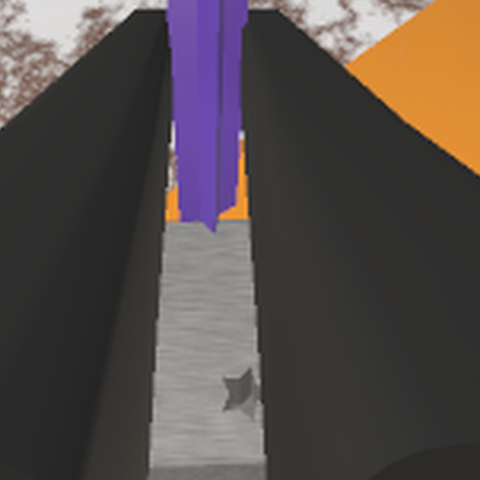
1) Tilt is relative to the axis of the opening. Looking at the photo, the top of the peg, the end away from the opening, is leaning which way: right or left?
right

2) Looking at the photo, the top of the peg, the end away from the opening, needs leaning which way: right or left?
left

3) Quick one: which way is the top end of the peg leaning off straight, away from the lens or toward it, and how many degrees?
Toward the lens, 5°

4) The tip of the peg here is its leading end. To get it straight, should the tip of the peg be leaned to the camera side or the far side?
Lean it 5° to the camera side.

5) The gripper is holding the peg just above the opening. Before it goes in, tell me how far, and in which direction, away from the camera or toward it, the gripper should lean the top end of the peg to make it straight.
5 degrees, away from the camera

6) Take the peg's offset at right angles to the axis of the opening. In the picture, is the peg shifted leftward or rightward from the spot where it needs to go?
It's shifted leftward.

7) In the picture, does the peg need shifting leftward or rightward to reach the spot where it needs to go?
It needs shifting rightward.

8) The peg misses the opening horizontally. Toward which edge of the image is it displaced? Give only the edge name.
left
